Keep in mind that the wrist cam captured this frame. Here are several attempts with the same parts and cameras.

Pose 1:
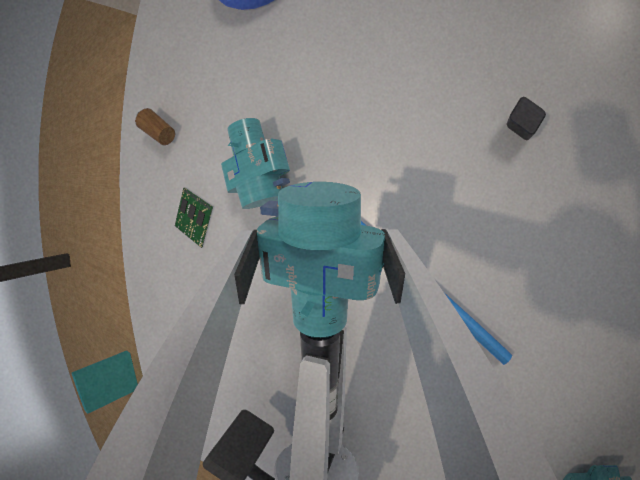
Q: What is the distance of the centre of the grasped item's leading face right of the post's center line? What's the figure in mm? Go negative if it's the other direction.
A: 0
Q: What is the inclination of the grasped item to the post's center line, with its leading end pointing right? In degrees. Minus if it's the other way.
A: 0
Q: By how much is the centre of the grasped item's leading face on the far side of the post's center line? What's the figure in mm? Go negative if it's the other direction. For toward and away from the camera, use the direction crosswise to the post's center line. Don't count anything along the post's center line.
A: 0

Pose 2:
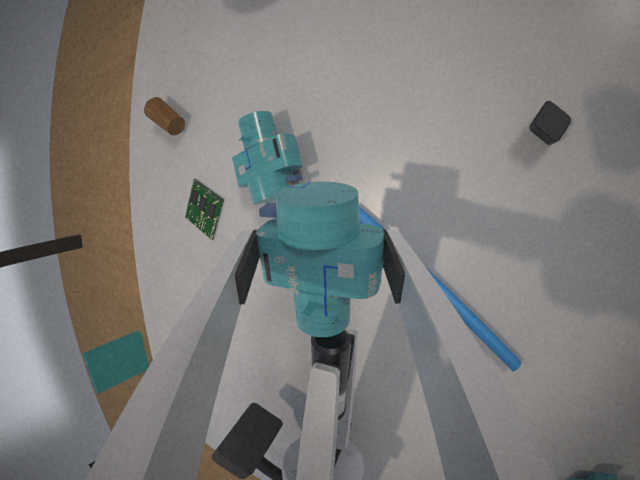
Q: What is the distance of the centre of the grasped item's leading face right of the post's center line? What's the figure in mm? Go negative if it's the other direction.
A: -4
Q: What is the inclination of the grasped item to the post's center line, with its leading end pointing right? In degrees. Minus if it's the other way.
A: 2
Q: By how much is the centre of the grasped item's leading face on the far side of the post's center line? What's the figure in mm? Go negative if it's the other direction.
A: 3

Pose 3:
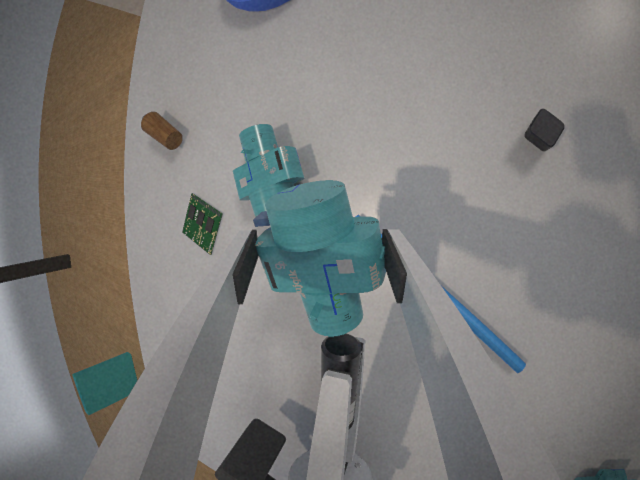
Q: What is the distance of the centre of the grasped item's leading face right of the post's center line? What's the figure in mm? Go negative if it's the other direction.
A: -3
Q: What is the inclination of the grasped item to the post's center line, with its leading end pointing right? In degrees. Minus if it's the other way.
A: 13
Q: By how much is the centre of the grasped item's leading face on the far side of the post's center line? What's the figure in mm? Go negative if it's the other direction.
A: 5
